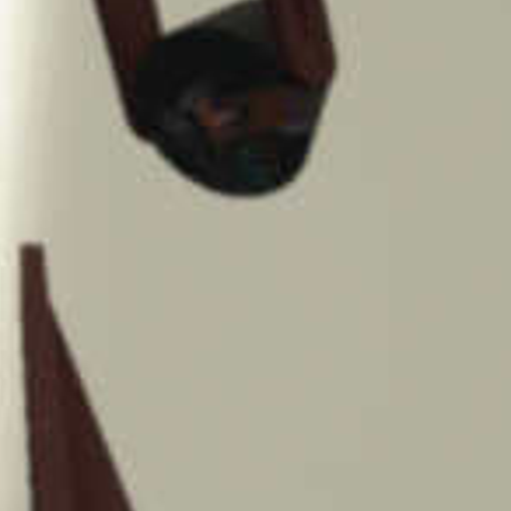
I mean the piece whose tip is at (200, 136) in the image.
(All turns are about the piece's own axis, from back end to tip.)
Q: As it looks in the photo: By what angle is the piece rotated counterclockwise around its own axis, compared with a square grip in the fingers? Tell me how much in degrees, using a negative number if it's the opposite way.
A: -8
